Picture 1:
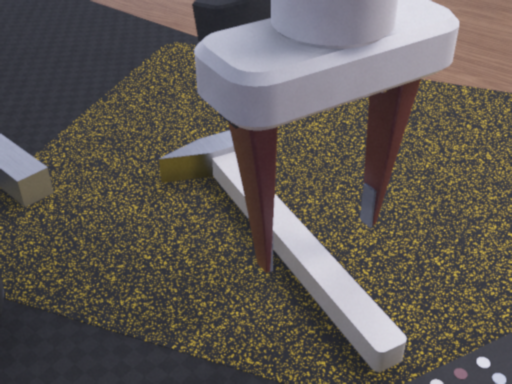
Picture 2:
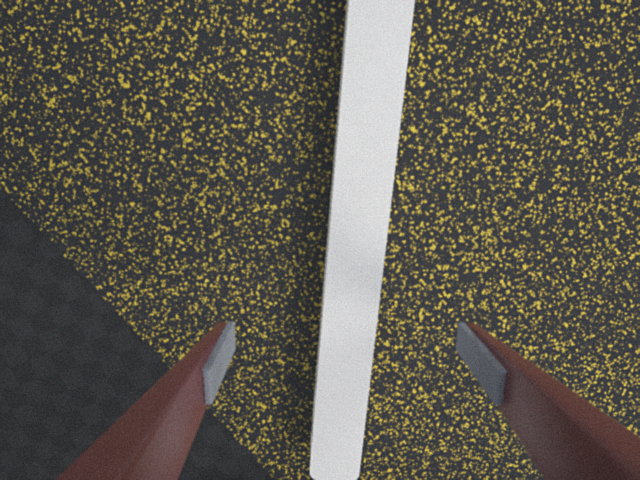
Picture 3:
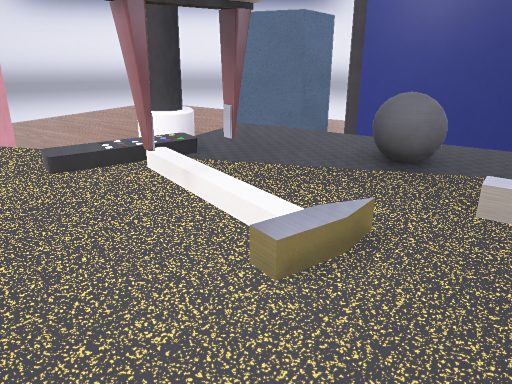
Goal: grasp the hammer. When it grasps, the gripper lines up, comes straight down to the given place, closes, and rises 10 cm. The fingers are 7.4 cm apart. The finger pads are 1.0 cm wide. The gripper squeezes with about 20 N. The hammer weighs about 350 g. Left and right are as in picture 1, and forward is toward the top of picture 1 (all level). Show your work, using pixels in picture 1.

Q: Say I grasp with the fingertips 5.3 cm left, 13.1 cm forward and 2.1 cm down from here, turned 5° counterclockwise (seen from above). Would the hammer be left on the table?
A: Open fingertips: (200, 173) and (274, 142)
Their height above the table: 1.5 cm
Way in: clear.
The fingers overlap it by 0.9 cm from their tips.
Width at the pads: 5.1 cm
Once gripped, the pads press on it about 10° from head-on.
Weight: about 350 g
Center of mass: (230, 163), 1.5 cm horizontally from the middle of where it's gripped
The pads can hold that.
Answer: No.
